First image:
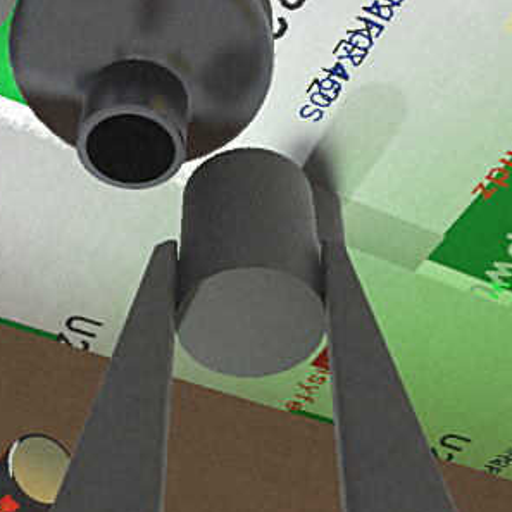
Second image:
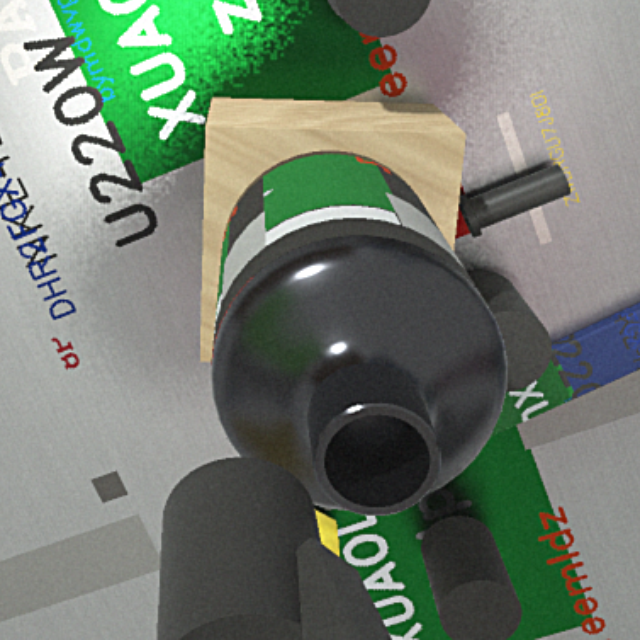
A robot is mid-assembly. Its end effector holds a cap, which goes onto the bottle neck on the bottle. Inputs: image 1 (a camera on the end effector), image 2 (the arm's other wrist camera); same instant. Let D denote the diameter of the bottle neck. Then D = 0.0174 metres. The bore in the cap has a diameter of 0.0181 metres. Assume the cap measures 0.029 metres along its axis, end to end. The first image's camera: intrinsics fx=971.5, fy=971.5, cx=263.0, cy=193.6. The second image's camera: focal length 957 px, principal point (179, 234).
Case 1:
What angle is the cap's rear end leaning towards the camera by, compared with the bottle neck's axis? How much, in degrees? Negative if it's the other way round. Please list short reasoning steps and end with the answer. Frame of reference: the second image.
If it were straight, the cap would be seen about 34° from end-on
It's seen about 37° from end-on
Its rear end leans 37 - 34 = 3° farther from the camera, so its leading end points closer to the camera
So: -3
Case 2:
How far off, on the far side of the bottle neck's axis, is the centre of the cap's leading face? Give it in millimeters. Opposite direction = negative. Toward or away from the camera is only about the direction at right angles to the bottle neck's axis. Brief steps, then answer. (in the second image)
The second image: leading end at (239, 521), bottle neck at (376, 461)
The first image: leading end at (247, 199), bottle neck at (130, 149)
Let g be the gap along the axis, d the offset away from the second image's camera, and s the offset to the right in the second image
s ≈ -19.6 mm
In the second image it looks 4.2 mm out along the axis: 0.52 g + 0.85 d + 0.12 s = 4.2
In the first image it looks 5.5 mm out along the axis: 0.63 g - 0.65 d - 0.42 s = 5.5
Solving: g = 2.2 mm, d = 6.4 mm
So: 6.4
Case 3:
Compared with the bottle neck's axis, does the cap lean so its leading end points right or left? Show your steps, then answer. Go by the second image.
Leading end at (239, 521)
20 mm back along its center line: (246, 628)
If it were straight, that would be at (237, 620)
The difference has a component of 8.3 px right
At about 8.42 px/mm, that's 8.3 / 8.42 = 1.0 mm
Its rear end leans asin(1.0 / 20) = 3° that way, so its leading end points left
So: left
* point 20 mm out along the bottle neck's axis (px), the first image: (119, 236)
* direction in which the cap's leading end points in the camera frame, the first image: [-0.03, -0.59, 0.80]
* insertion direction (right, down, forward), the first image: [-0.02, -0.66, 0.75]
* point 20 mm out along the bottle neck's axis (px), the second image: (398, 551)
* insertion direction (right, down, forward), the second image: [0.07, -0.30, 0.95]
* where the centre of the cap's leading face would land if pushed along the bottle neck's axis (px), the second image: (239, 512)
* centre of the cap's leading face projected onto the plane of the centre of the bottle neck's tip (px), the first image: (247, 191)
